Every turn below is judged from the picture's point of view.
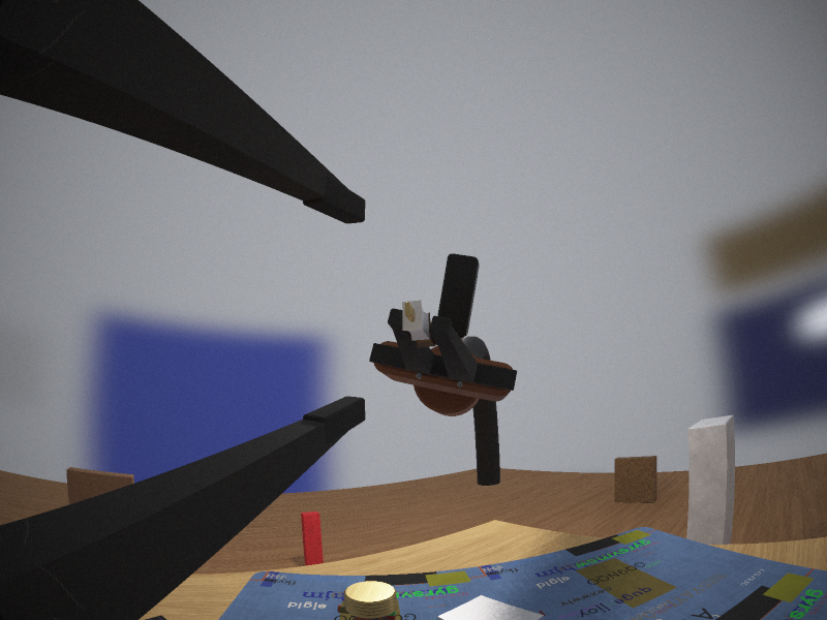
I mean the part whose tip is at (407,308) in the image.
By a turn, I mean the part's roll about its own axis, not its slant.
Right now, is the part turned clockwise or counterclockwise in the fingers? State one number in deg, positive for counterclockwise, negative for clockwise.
15
